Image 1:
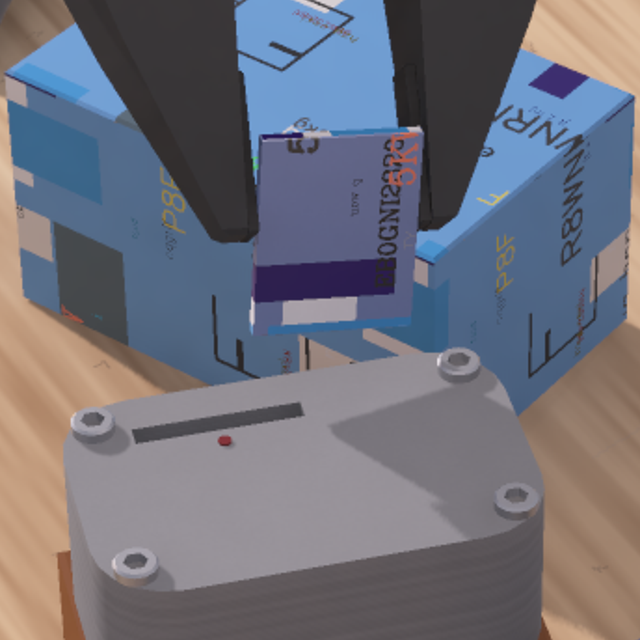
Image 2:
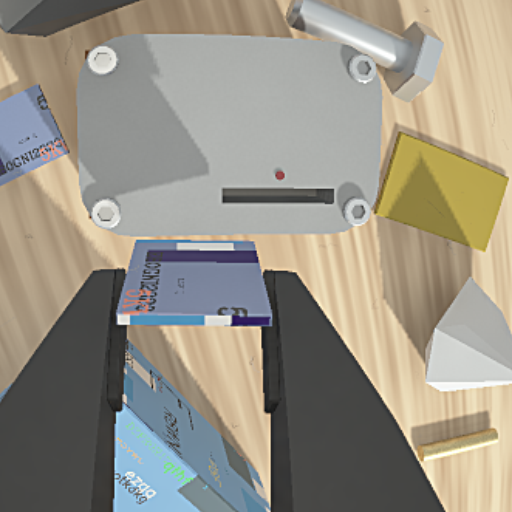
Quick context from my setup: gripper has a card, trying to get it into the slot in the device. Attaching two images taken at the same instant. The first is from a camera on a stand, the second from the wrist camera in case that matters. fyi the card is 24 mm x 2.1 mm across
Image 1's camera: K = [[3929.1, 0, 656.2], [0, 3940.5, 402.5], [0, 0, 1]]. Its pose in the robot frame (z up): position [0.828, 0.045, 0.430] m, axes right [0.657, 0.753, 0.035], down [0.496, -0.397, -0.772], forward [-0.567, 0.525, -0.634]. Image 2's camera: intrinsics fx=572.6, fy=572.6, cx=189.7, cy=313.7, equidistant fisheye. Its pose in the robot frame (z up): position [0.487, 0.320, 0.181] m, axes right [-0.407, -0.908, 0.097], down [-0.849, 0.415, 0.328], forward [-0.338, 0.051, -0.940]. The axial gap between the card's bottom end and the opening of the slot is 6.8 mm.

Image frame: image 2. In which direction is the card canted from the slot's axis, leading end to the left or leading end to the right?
right

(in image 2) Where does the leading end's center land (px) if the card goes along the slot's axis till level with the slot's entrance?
(191, 237)

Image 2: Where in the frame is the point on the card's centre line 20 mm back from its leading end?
(194, 286)

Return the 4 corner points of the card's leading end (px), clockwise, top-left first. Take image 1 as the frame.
(249, 330), (406, 319), (410, 326), (252, 337)

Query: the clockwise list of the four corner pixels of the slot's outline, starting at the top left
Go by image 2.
(221, 188), (334, 189), (333, 203), (221, 203)

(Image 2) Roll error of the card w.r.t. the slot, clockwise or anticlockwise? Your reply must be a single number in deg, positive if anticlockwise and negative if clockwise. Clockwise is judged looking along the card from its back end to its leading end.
0

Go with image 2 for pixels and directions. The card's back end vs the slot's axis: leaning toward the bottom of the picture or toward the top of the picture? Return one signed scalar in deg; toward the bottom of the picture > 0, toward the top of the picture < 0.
9

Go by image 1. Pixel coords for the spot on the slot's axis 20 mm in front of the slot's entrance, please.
(213, 315)

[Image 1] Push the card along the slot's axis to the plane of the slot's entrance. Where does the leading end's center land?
(331, 364)

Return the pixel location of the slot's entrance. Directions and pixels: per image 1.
(218, 422)

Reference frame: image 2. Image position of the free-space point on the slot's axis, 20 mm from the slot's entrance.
(306, 210)

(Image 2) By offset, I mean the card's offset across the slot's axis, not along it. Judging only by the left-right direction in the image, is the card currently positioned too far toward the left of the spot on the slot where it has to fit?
Yes

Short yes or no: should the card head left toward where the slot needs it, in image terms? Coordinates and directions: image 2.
No

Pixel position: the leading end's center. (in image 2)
(194, 244)

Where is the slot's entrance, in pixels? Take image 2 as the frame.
(279, 195)

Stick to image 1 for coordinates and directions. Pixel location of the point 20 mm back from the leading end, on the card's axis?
(337, 207)

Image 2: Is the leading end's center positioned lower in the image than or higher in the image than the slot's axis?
lower

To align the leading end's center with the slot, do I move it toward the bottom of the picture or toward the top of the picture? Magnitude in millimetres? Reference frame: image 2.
up, 9.1 mm

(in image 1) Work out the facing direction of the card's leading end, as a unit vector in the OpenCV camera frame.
[-0.09, 0.87, 0.48]

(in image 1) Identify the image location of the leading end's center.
(330, 328)
